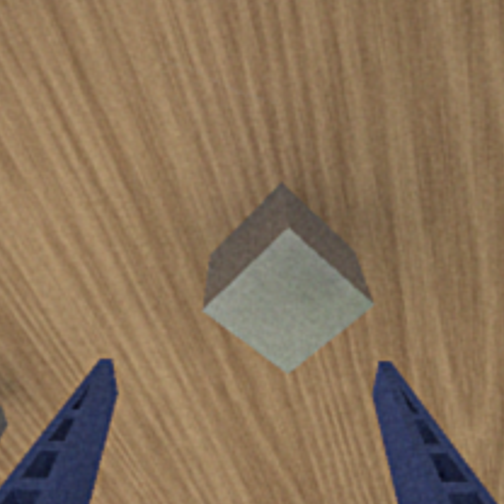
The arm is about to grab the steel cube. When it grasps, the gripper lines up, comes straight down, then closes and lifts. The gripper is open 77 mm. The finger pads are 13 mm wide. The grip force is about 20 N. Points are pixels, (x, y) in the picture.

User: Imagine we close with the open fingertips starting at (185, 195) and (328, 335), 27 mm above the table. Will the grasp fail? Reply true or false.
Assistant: false
